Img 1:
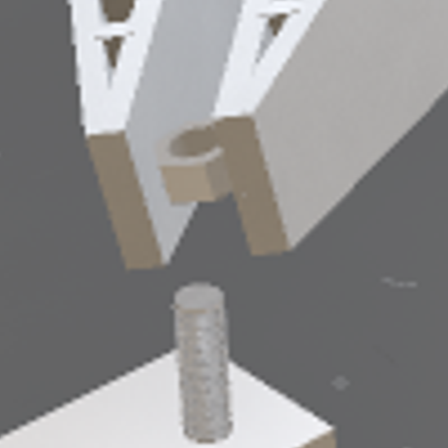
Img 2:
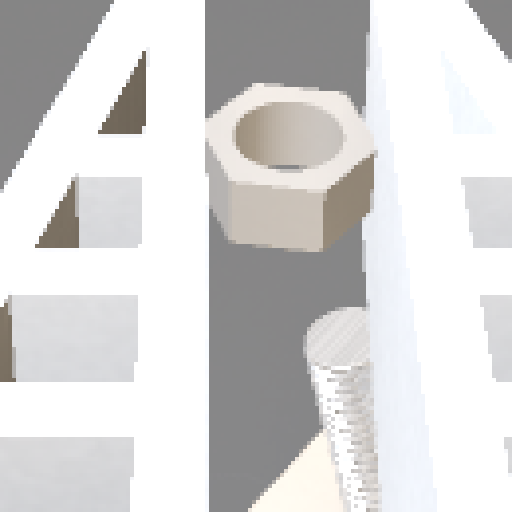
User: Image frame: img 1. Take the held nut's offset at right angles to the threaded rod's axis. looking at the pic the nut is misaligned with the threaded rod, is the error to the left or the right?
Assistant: to the right
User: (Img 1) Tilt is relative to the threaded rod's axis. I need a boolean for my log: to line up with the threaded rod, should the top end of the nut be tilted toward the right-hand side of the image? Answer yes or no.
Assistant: yes
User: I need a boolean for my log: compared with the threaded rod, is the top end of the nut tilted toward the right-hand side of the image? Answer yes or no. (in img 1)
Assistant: no
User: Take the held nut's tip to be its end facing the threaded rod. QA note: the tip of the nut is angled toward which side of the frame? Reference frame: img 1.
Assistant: Right
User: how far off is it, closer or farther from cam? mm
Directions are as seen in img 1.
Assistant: farther, 2 mm
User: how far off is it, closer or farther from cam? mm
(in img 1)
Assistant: farther, 2 mm
